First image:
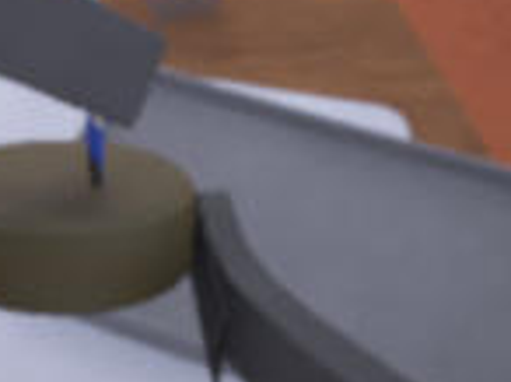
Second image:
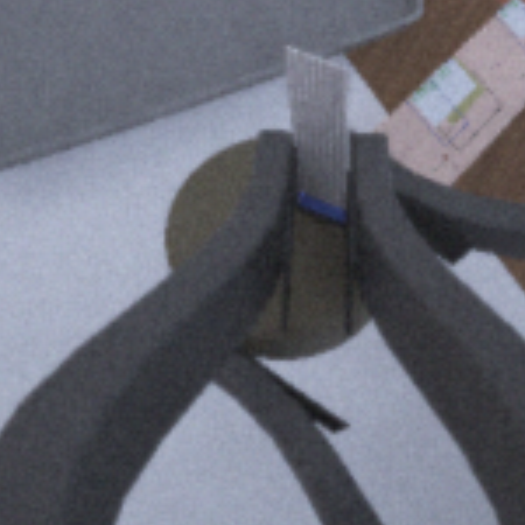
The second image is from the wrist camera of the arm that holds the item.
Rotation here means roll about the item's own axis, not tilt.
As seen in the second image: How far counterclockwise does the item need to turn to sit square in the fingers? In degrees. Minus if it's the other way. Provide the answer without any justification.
+23
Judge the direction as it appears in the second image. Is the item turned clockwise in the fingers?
yes
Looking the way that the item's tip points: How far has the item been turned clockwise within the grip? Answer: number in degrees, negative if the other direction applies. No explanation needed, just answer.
+23
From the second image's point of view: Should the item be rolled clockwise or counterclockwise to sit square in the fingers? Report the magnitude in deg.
counterclockwise, 23 degrees
